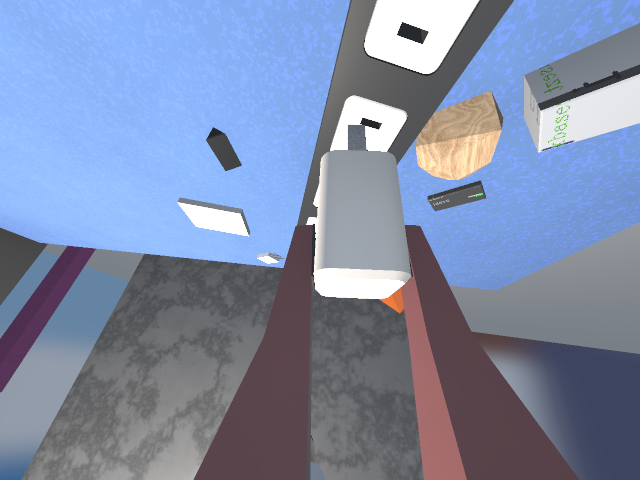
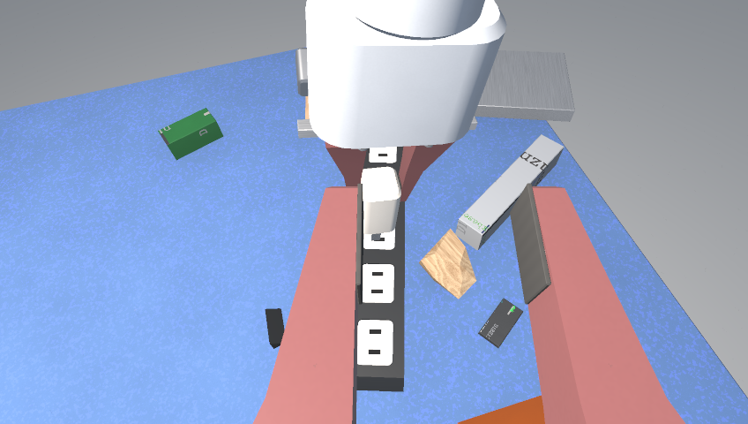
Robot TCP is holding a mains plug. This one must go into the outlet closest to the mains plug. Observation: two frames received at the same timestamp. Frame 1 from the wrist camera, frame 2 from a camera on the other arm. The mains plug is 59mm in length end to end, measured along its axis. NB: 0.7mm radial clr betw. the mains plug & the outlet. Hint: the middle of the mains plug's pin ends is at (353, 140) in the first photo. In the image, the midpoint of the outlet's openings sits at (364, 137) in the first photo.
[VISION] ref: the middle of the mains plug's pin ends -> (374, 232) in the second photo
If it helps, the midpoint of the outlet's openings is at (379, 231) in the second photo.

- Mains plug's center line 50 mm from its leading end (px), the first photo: (356, 259)
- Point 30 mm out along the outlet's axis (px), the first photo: (359, 198)
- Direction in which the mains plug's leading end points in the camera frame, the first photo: [0.05, -0.90, 0.44]
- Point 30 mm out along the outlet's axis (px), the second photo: (378, 208)
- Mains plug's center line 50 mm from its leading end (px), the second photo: (378, 191)
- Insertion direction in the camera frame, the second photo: [0.05, 0.56, 0.83]
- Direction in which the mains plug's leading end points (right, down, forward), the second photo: [-0.06, 0.56, 0.83]
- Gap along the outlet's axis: 1 mm
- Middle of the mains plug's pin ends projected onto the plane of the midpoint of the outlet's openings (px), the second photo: (374, 233)
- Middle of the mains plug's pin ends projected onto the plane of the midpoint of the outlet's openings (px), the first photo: (354, 137)
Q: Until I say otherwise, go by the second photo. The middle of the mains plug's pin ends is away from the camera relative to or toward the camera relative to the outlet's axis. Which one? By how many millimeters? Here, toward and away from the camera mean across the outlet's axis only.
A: Toward, 1 mm
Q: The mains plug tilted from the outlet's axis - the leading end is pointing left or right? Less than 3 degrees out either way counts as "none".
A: Left
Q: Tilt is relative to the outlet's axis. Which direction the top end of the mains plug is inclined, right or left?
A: It is inclined to the right.
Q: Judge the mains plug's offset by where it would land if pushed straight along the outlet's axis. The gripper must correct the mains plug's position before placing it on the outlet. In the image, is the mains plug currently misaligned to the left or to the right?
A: To the left
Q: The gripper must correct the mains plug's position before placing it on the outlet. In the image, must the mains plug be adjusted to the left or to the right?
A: To the right
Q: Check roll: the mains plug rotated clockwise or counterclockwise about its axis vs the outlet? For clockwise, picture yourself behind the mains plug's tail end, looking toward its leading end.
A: Counterclockwise
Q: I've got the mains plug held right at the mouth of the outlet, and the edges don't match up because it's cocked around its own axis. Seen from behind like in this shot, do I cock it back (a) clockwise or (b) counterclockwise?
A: a
